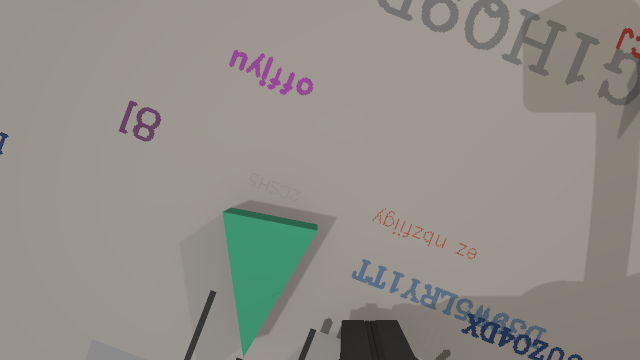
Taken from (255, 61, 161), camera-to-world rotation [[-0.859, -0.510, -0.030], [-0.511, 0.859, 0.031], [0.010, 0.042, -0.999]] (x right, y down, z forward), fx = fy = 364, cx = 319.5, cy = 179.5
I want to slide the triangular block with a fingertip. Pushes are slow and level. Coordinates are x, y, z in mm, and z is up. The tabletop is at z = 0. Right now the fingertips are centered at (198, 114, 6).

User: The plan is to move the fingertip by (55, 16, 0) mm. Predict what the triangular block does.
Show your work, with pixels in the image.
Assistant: The push goes from (368, 336) to (240, 303).
In the image, it goes mostly left.
The center of mass is at (263, 262).
The push's line passes below the center of mass.
Pushing left, below the center of mass, turns it clockwise.
Answer: It slides, and turns clockwise by about 45° (seen from above).

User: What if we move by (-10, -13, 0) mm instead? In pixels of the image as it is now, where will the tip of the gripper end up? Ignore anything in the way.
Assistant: (403, 321)

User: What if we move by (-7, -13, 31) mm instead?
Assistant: (418, 355)
